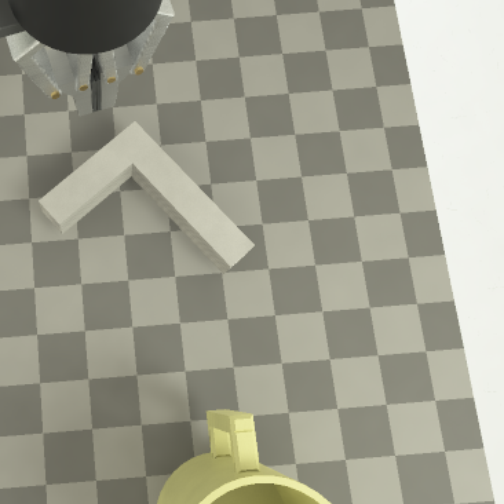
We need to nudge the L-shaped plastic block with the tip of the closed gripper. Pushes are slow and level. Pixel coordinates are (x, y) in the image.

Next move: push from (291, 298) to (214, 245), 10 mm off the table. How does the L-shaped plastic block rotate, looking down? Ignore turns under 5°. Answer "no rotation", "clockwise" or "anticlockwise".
no rotation
